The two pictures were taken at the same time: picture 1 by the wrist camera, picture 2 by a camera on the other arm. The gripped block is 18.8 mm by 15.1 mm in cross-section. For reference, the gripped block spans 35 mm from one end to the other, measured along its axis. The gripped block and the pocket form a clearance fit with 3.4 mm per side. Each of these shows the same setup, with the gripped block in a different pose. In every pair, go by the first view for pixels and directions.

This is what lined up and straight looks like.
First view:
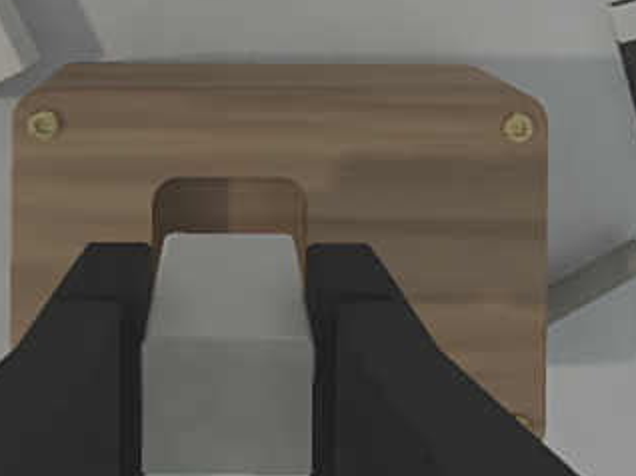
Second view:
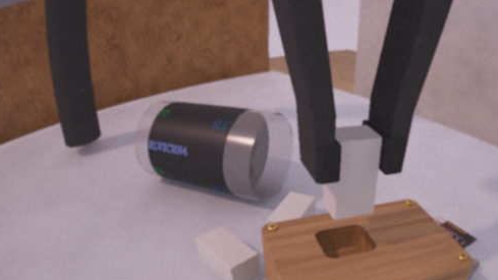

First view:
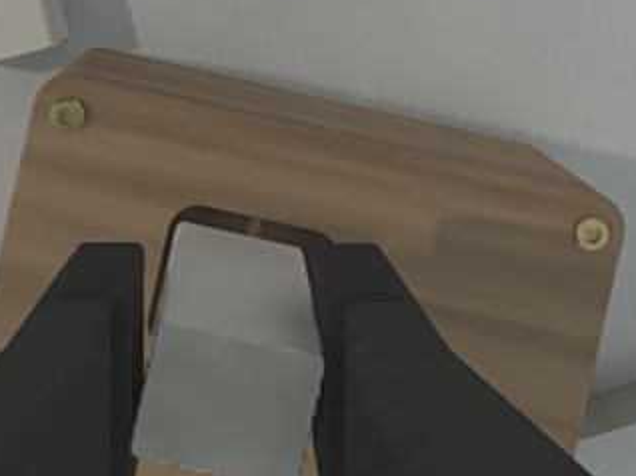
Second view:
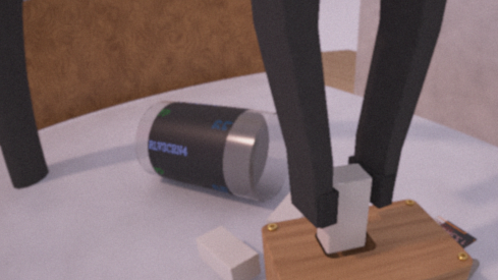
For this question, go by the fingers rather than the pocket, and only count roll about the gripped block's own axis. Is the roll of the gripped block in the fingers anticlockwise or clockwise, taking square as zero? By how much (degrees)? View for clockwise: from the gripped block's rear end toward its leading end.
Clockwise, 12°

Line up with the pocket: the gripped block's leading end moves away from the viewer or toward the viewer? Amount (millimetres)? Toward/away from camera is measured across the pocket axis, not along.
Away, 1 mm

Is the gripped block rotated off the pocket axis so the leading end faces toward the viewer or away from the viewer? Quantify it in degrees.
0°

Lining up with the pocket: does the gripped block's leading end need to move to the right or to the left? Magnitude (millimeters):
Right, 2 mm
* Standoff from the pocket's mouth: 0 mm

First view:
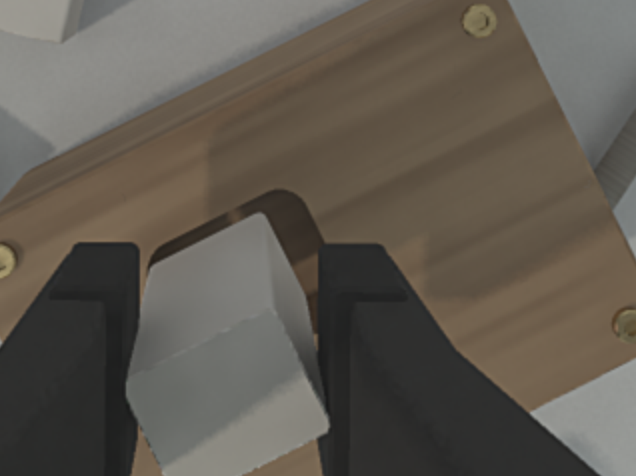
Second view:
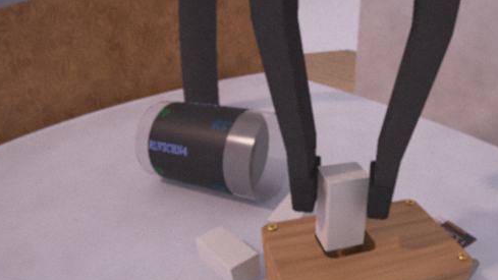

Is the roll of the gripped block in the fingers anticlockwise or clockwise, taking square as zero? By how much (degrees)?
Anticlockwise, 27°

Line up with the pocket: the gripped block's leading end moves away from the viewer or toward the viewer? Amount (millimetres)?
0 mm

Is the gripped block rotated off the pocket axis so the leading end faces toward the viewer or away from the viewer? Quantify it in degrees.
0°

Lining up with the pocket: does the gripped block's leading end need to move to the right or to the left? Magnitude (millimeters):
Right, 3 mm
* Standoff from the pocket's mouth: 1 mm

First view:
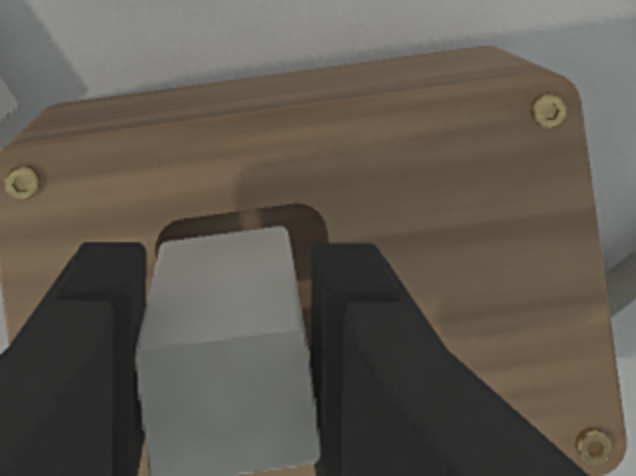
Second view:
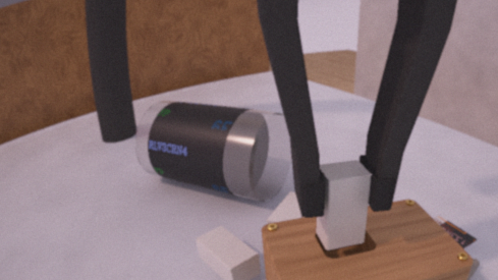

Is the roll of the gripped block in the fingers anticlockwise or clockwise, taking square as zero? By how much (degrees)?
Anticlockwise, 8°

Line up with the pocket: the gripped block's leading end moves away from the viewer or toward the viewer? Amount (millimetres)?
Away, 1 mm

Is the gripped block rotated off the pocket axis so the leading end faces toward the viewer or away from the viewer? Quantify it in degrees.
0°

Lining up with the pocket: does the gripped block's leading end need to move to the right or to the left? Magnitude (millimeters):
Right, 3 mm
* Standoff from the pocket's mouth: 2 mm

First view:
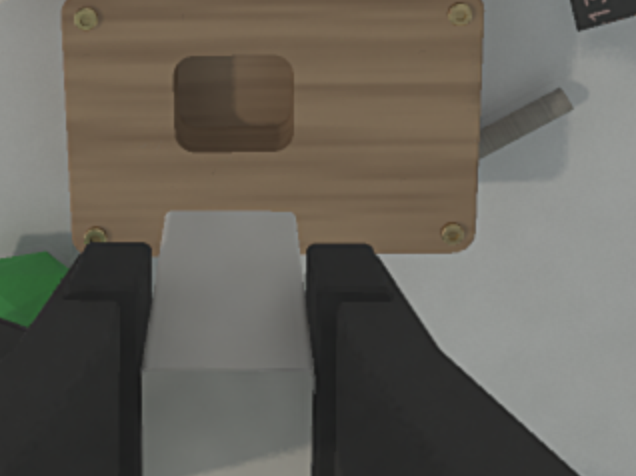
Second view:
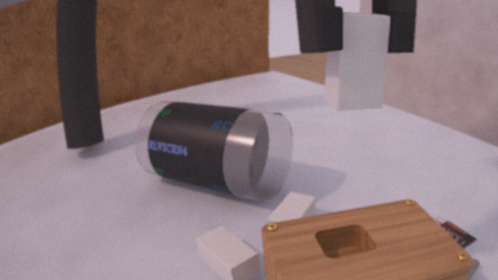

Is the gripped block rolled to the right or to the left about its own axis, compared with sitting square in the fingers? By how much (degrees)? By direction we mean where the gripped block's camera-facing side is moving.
0°

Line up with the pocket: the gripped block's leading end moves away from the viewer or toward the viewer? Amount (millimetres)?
Away, 2 mm

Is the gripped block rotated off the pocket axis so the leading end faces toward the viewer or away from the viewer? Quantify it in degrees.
0°

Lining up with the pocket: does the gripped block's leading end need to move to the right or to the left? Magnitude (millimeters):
0 mm
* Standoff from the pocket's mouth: 65 mm
